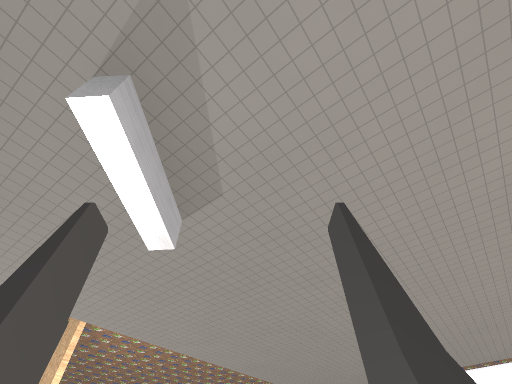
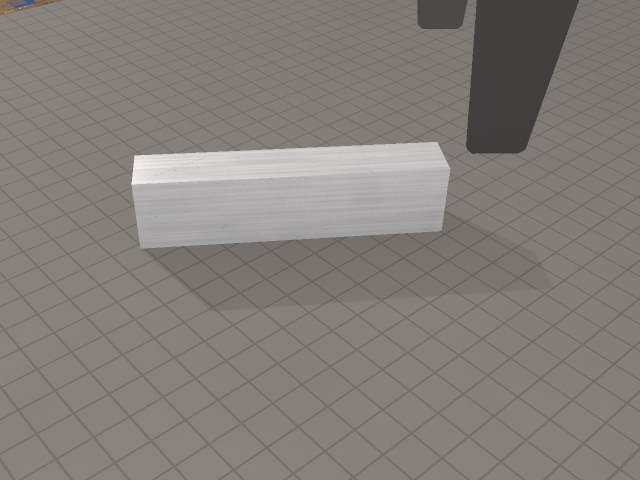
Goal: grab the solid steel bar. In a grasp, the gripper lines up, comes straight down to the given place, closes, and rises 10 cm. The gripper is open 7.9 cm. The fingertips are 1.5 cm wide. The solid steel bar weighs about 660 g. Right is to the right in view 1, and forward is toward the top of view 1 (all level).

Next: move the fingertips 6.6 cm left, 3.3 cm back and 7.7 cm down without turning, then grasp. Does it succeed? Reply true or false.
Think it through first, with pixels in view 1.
Open fingertips: (69, 165) and (192, 165)
Their height above the table: 2.0 cm
Way in: clear.
The fingers overlap it by 1.1 cm from their tips.
Width at the pads: 2.2 cm
Once gripped, the pads press on it head-on.
Weight: about 660 g
Center of mass: (140, 177), 1.4 cm horizontally from the middle of where it's gripped
The pads can hold that.
Answer: true
